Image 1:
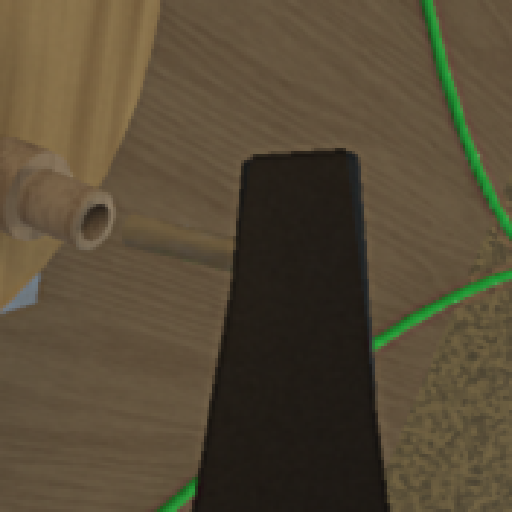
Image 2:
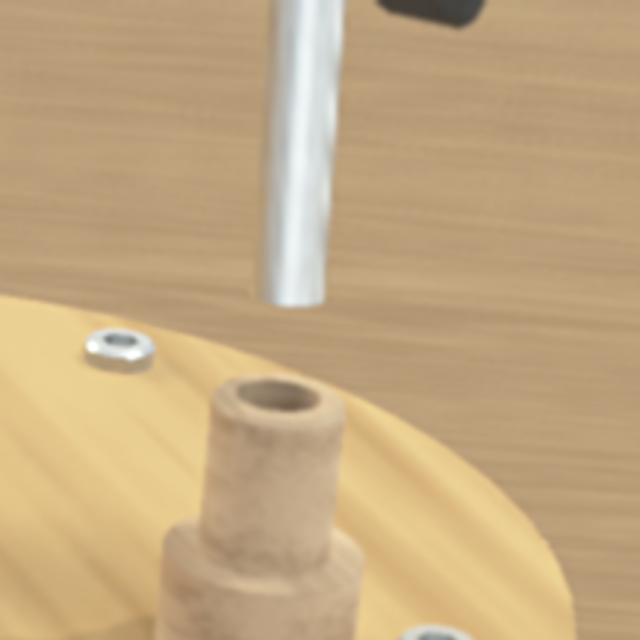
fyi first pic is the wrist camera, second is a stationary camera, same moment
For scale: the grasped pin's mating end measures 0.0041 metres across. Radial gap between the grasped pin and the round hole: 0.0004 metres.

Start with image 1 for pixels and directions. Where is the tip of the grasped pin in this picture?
(132, 231)
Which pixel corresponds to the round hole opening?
(95, 222)
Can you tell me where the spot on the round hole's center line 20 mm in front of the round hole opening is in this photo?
(223, 278)
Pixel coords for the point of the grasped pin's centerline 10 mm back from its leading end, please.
(199, 246)
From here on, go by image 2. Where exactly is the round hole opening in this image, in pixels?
(278, 395)
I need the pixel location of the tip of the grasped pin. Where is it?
(287, 297)
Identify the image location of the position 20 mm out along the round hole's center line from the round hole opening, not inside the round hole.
(313, 49)
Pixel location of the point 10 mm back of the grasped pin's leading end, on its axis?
(299, 118)
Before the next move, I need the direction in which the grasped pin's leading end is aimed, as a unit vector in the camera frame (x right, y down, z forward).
[-0.08, 0.93, 0.35]
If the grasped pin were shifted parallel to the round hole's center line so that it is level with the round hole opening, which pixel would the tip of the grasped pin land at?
(278, 390)
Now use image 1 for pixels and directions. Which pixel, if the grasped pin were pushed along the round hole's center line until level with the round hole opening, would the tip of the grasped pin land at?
(98, 216)
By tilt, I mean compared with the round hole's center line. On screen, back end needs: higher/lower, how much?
Lower, 8°
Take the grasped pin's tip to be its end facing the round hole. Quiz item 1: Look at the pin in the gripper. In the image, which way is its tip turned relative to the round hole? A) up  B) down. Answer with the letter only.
B
